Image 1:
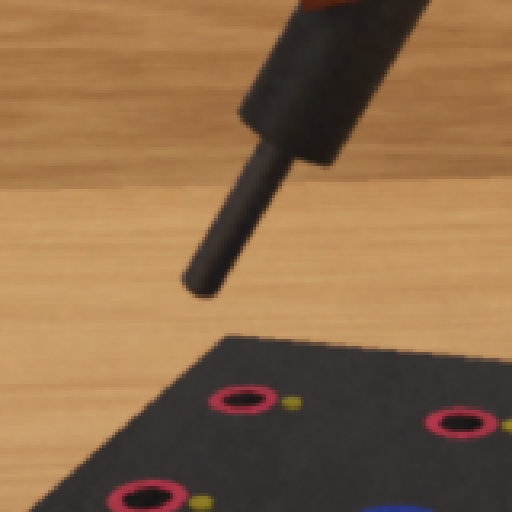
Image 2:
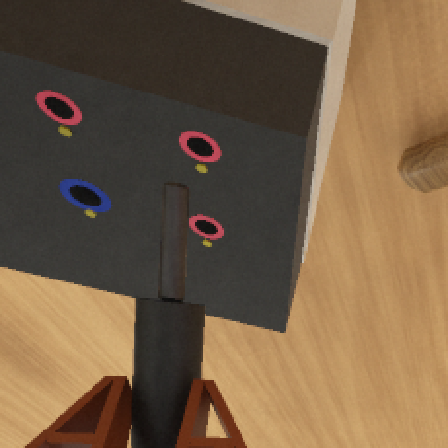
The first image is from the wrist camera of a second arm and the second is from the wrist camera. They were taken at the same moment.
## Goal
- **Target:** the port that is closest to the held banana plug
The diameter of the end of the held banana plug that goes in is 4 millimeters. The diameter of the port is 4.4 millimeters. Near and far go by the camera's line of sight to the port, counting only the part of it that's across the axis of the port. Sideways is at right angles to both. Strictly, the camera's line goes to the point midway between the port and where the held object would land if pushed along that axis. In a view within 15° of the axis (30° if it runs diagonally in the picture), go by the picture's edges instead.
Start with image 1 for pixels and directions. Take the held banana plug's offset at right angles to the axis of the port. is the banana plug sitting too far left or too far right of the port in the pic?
too far left
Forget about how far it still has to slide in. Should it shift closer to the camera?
Yes
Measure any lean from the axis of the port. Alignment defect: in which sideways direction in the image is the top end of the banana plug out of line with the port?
Right
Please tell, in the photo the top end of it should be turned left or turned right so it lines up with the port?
left
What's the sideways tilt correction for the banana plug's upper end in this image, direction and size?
Left, 31°
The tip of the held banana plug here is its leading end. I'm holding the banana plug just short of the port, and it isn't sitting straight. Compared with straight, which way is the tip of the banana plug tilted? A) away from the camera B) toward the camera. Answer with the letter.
A
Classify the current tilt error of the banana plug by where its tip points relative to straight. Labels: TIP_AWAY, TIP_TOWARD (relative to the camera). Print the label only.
TIP_AWAY
